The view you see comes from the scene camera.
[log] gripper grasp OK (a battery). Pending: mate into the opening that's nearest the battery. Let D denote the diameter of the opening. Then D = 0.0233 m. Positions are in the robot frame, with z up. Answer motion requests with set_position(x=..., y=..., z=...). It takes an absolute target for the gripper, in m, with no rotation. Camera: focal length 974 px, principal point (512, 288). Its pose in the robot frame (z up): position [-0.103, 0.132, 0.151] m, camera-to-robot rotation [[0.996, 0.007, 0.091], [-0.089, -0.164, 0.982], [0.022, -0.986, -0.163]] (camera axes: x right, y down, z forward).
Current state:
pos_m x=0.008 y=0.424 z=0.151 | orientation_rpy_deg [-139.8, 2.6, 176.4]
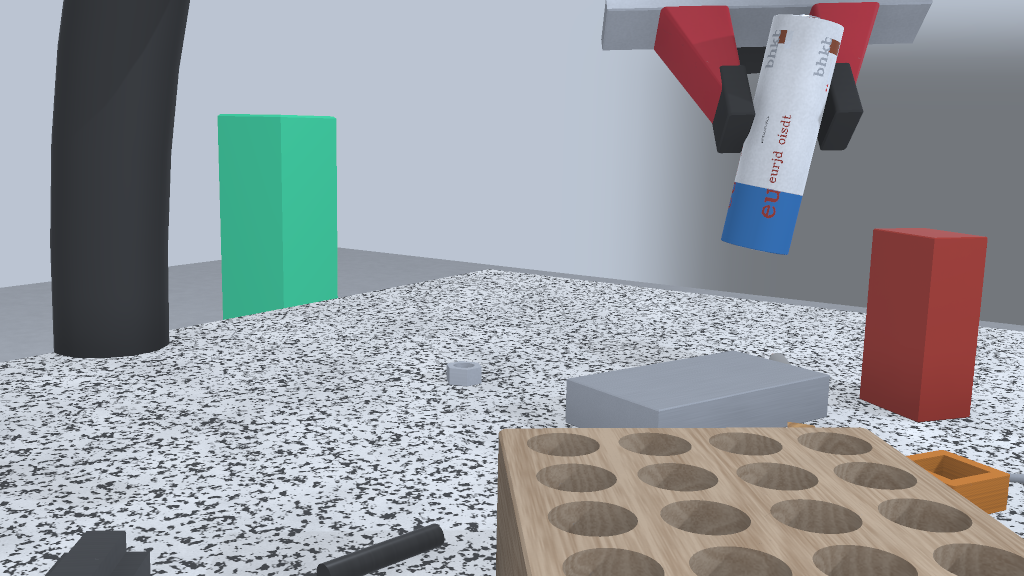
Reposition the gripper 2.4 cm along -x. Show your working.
Now at x=0.008 y=0.424 z=0.151
Move by x=-0.024 y=0.000 z=0.000
x: 0.008 - 0.024 = -0.016
y: 0.424 + 0.000 = 0.424
z: 0.151 + 0.000 = 0.151
Answer: set_position(x=-0.016, y=0.424, z=0.151)
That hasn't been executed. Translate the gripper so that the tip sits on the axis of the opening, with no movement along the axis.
set_position(x=0.009, y=0.423, z=0.151)
